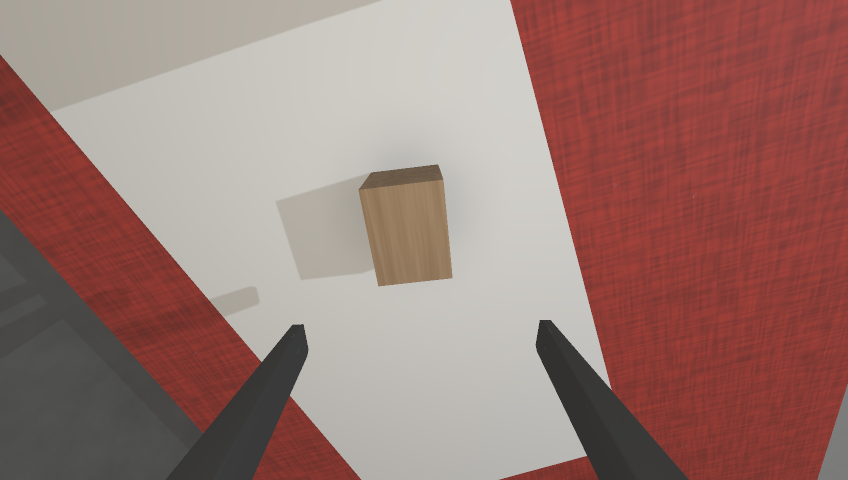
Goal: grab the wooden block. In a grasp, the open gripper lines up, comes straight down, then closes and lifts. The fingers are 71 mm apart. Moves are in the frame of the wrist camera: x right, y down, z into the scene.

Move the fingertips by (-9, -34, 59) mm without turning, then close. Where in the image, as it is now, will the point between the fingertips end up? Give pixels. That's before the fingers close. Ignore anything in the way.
(403, 230)

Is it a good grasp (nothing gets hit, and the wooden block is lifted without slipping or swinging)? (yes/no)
yes

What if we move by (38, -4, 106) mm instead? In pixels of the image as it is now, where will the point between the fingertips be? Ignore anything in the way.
(481, 277)

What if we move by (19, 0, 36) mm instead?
(466, 308)
